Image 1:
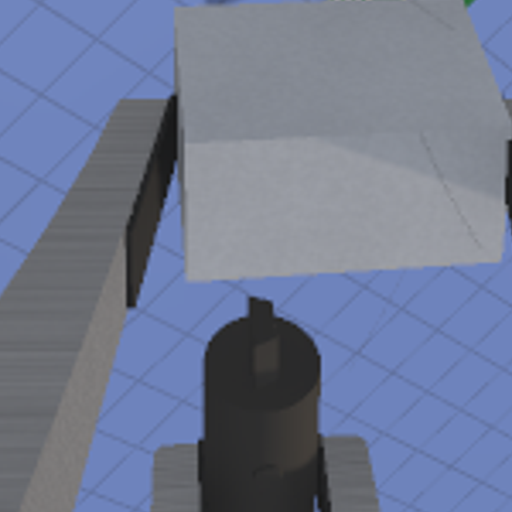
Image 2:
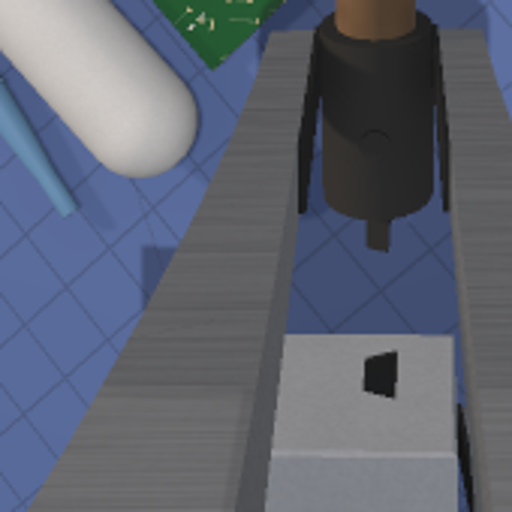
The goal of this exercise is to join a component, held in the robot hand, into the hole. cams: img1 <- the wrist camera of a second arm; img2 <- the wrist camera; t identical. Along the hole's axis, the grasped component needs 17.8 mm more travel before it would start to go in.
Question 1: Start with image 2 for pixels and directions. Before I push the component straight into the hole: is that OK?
Yes. It's lined up and straight, so slide it straight in.
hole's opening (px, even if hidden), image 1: [265, 182]
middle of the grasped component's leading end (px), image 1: [263, 319]
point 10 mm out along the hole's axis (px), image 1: [263, 260]
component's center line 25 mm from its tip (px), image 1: [260, 494]
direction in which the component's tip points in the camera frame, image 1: [0.04, -0.91, -0.41]
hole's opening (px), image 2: [380, 374]
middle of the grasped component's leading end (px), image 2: [378, 236]
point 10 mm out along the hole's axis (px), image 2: [379, 296]
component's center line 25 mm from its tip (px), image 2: [376, 31]
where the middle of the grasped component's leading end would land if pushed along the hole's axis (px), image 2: [380, 374]
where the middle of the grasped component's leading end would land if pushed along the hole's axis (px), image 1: [265, 183]

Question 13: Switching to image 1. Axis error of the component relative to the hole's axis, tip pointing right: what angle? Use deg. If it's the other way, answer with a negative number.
0
